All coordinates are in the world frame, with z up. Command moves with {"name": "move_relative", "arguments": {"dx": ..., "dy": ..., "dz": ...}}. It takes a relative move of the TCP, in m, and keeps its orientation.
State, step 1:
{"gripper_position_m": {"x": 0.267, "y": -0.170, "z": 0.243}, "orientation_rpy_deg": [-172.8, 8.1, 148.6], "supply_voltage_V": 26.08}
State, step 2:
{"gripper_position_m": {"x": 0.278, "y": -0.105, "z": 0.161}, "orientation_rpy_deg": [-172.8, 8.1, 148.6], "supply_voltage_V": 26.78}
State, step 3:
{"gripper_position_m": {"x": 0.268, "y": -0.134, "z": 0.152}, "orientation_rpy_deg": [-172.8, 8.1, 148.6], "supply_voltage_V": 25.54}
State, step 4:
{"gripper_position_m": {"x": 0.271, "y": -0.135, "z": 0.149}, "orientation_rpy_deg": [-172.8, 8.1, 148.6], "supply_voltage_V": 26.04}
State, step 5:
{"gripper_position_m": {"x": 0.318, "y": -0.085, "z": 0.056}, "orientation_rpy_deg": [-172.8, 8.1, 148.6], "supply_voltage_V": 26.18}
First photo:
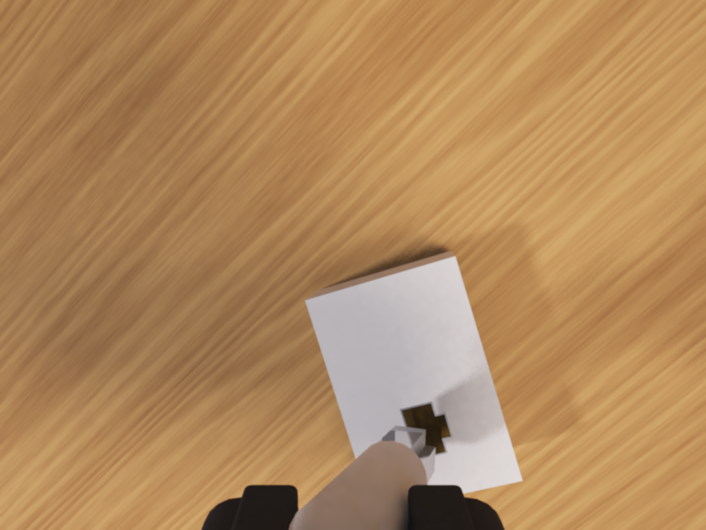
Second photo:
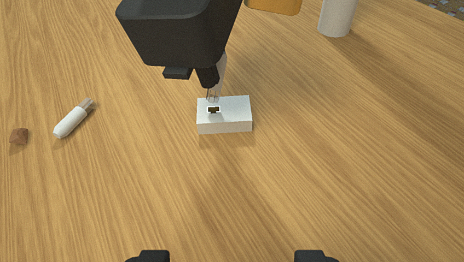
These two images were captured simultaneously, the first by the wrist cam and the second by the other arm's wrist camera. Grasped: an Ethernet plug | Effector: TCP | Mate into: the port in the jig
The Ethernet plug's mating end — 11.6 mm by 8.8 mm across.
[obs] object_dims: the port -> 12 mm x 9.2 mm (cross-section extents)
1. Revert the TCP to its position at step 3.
{"name": "move_relative", "arguments": {"dx": -0.050, "dy": -0.049, "dz": 0.096}}
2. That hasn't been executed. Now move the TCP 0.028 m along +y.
{"name": "move_relative", "arguments": {"dx": 0.000, "dy": 0.028, "dz": 0.000}}
